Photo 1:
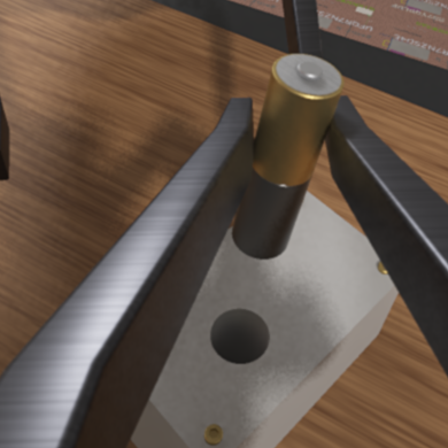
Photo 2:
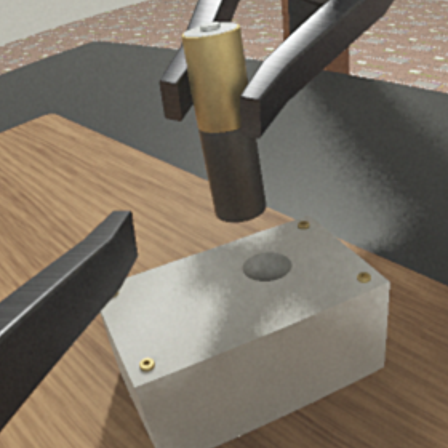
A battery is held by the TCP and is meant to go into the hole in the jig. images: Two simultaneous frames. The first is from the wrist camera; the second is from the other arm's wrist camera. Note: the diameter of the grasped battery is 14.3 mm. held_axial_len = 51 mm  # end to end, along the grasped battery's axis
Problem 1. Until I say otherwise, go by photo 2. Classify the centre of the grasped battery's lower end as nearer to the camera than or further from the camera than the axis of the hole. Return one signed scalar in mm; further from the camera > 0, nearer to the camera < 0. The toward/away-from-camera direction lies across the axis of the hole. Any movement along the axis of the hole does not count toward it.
-9.7

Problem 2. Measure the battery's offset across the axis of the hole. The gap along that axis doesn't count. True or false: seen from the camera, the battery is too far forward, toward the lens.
True

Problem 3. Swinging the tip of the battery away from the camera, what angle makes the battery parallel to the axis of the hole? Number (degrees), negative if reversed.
1.3

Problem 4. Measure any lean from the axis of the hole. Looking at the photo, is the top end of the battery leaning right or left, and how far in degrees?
Left, 3.3°
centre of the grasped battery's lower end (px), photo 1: [260, 236]
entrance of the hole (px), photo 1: [240, 335]
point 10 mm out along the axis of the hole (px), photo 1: [244, 314]
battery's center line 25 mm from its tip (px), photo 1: [281, 164]
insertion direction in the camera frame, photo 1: [-0.16, 0.77, 0.62]
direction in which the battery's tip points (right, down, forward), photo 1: [-0.22, 0.76, 0.62]
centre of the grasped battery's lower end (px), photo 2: [241, 210]
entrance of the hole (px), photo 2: [267, 266]
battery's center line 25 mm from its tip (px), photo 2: [226, 125]
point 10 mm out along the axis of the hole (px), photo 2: [264, 239]
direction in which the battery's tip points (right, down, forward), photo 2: [0.10, 0.85, 0.51]
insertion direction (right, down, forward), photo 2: [0.04, 0.85, 0.53]
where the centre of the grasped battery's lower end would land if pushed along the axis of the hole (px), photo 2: [250, 287]
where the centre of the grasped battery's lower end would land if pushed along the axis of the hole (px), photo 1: [247, 297]
